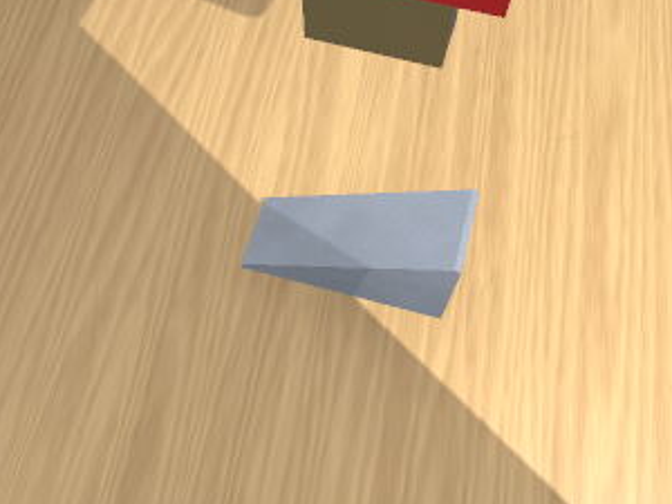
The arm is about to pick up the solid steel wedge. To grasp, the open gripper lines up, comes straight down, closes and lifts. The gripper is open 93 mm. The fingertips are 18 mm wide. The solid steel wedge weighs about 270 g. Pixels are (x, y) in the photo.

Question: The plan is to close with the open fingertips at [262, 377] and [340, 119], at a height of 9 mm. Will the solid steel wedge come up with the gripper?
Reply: Yes.
